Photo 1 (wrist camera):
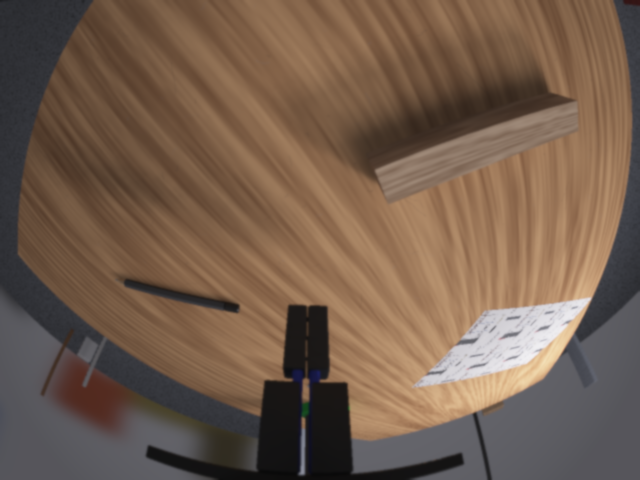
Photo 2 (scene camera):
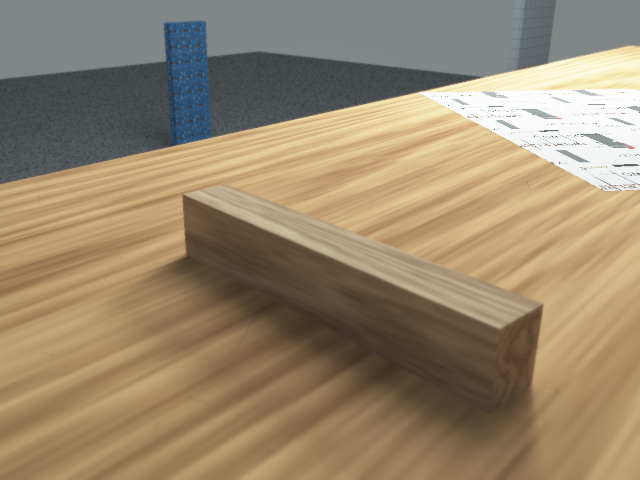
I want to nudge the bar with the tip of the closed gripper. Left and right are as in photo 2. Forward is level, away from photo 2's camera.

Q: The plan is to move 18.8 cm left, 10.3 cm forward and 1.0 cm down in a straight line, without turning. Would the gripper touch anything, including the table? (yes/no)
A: no
